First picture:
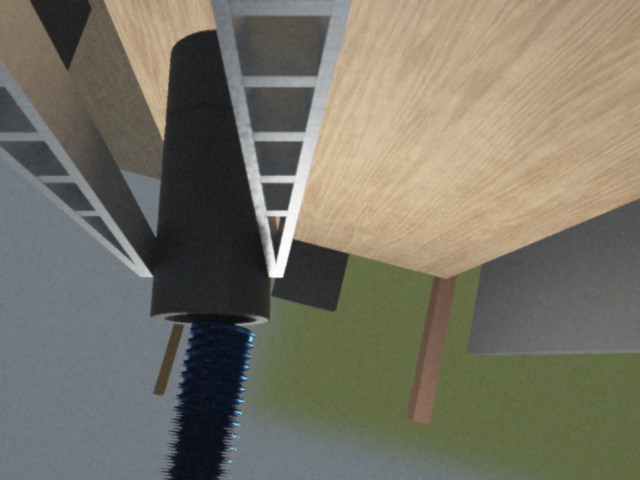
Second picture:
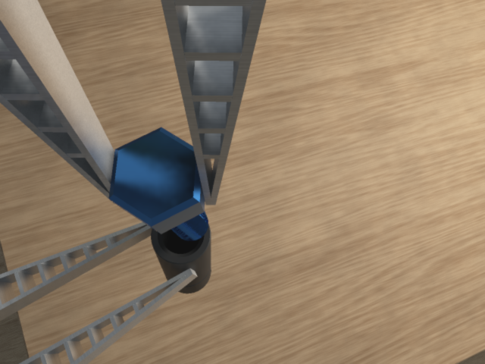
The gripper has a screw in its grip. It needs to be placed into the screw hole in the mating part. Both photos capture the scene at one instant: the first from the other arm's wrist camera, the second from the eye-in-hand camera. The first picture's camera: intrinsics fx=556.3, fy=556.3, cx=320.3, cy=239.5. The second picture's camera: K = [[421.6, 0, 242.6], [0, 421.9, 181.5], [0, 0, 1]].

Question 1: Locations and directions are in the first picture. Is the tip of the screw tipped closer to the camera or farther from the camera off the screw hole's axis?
Farther
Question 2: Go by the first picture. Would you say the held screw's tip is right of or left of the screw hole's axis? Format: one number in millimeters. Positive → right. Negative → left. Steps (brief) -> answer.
Tip at (223, 329), screw hole at (211, 319)
Gap along the axis ≈ 1.5 mm
Pushed straight in, it lands at (223, 322)
Its miss has a component of 12.6 px right
Scale that way ≈ 4.3 px/mm
Offset = 12.6 / 4.3 = 2.9 mm
So: +2.9
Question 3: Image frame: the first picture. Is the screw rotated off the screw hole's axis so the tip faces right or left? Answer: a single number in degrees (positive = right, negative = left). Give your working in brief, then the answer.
Tip at (223, 329)
30 mm back along its center line: (197, 462)
If it were straight, that would be at (217, 462)
The difference has a component of 19.8 px left
At about 4.56 px/mm, that's 19.8 / 4.56 = 4.3 mm
Its back end leans asin(4.3 / 30) = 8° that way, so its tip points right
So: +8
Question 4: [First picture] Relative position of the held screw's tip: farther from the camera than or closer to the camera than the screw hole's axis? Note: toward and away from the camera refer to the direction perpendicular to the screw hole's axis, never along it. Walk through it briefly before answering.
The first picture: tip at (223, 329), screw hole at (211, 319)
The second picture: tip at (191, 224), screw hole at (181, 234)
Let g be the gap along the axis, d the offset away from the first picture's camera, and s the offset to the right in the first picture
s ≈ 2.9 mm
In the first picture it looks 2.2 mm out along the axis: 0.99 g + 0.11 d = 2.2
In the second picture it looks 5.7 mm across the axis (right is positive): 1.0 d - 0.05 s = 5.7
Solving: g = 1.6 mm, d = 5.8 mm
So: Farther
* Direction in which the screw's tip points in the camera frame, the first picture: [0.12, -0.91, 0.39]
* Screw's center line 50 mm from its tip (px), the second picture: (173, 198)
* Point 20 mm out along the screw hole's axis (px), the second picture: (177, 218)
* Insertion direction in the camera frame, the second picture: [-0.07, 0.43, 0.90]
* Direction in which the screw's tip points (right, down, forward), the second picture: [0.01, 0.27, 0.96]
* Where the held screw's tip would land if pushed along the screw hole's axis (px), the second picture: (191, 225)
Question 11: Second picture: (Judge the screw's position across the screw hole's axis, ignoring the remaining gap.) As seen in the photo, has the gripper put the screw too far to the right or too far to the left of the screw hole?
It has put it too far to the right.
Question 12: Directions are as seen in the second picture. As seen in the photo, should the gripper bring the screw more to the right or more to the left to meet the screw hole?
It should bring it more to the left.
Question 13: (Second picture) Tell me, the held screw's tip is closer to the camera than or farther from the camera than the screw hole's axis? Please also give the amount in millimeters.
Farther, 3.5 mm
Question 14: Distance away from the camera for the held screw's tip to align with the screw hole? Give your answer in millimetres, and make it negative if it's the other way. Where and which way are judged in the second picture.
-3.5
